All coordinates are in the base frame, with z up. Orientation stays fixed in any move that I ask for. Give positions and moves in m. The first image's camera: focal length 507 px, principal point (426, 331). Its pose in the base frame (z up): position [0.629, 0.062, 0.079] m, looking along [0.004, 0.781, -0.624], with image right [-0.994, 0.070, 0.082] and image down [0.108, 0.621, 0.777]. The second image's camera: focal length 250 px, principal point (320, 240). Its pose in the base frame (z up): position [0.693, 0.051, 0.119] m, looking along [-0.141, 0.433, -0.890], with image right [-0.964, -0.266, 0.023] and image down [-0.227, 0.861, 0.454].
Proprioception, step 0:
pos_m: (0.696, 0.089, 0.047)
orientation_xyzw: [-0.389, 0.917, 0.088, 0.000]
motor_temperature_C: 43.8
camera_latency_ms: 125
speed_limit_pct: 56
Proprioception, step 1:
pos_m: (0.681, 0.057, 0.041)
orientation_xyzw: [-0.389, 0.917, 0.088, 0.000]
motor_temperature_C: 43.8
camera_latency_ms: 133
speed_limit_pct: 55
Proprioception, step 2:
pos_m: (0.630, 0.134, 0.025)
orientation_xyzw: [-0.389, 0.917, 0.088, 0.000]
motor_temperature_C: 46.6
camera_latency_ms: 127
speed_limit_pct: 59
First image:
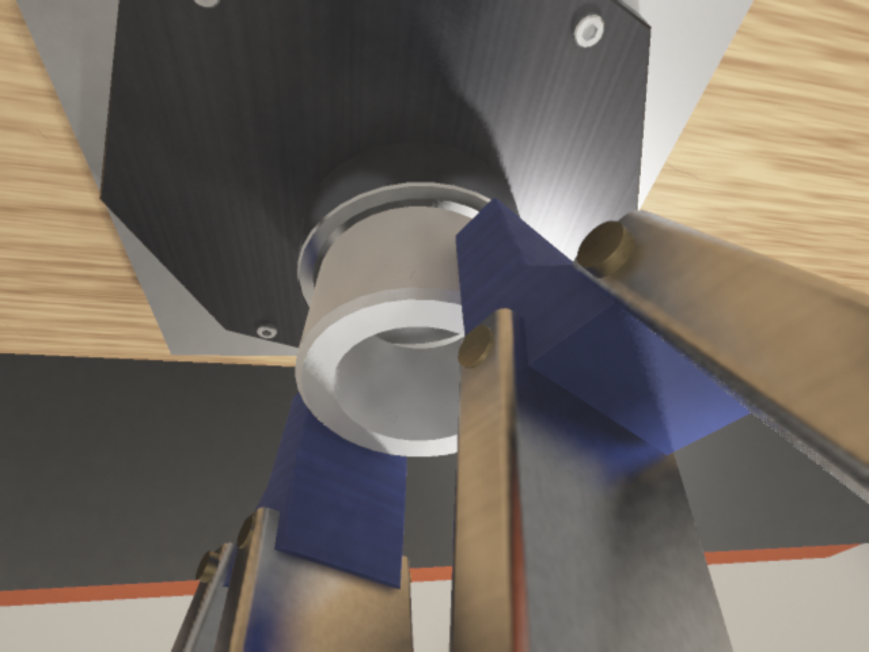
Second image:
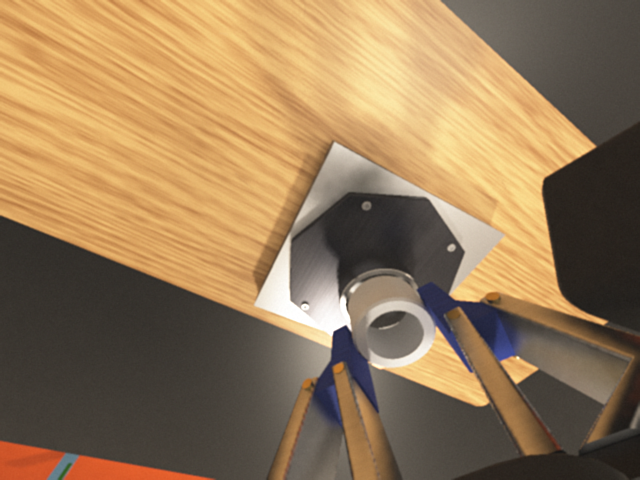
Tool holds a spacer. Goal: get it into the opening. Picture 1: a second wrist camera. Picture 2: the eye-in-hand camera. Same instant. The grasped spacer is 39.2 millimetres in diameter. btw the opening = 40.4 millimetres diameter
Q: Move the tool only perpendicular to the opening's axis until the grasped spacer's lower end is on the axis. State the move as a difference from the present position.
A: (0.000, 0.000, 0.000)

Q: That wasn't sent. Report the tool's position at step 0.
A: (0.696, 0.089, 0.047)
